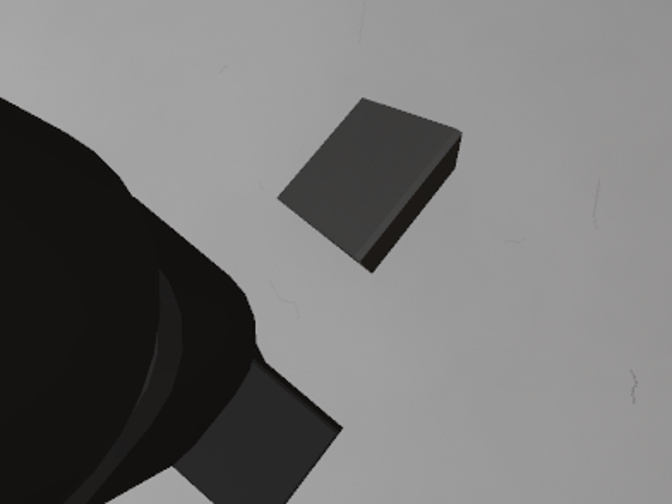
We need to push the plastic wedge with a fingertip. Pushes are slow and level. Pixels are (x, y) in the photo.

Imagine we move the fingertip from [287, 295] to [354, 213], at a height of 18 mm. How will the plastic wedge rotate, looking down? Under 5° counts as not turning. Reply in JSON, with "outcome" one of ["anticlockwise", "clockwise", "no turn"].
{"outcome": "no turn"}
